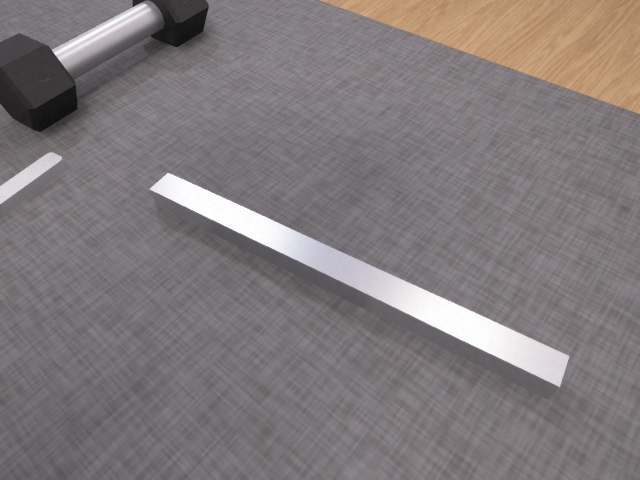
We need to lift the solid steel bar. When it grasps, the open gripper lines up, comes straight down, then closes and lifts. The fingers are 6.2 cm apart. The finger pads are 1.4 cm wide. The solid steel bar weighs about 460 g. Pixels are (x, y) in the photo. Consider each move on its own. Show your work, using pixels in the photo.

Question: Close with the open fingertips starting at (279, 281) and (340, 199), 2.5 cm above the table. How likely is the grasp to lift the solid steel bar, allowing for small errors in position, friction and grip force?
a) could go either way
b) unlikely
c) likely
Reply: Way in: clear.
Between the pads: nothing. They close 1.0 cm short of it.
Answer: b

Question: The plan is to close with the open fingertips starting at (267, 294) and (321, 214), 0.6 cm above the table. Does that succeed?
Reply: Way in: clear.
The fingers overlap it by 0.9 cm from their tips.
Width at the pads: 1.7 cm
Once gripped, the pads press on it head-on.
Weight: about 460 g
Center of mass: (327, 268), 2.1 cm horizontally from the middle of where it's gripped
The pads can hold that.
Answer: Yes

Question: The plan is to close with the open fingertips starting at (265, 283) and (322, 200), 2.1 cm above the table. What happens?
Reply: Way in: clear.
Between the pads: nothing. They close 0.6 cm short of it.
Answer: The fingers miss it, and close on air.

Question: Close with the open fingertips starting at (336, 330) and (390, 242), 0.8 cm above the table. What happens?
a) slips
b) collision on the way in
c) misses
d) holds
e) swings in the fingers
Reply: Way in: clear.
The fingers overlap it by 0.6 cm from their tips.
Width at the pads: 1.6 cm
Once gripped, the pads press on it head-on.
Weight: about 460 g
Center of mass: (327, 268), 2.2 cm horizontally from the middle of where it's gripped
The pads can hold that.
Answer: d

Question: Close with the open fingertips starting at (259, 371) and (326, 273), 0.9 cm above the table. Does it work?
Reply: Way in: a finger hits the solid steel bar at (316, 262).
Answer: No.

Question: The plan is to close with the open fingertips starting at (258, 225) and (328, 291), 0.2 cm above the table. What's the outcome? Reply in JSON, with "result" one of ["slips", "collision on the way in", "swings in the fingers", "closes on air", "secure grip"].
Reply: Way in: a finger hits the solid steel bar at (247, 216).
Answer: {"result": "collision on the way in"}

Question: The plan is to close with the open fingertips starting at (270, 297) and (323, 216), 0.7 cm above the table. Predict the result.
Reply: Way in: clear.
The fingers overlap it by 0.8 cm from their tips.
Width at the pads: 1.7 cm
Once gripped, the pads press on it about 5° from head-on.
Weight: about 460 g
Center of mass: (327, 268), 1.9 cm horizontally from the middle of where it's gripped
The pads can hold that.
Answer: It's held firmly, and lifts cleanly.
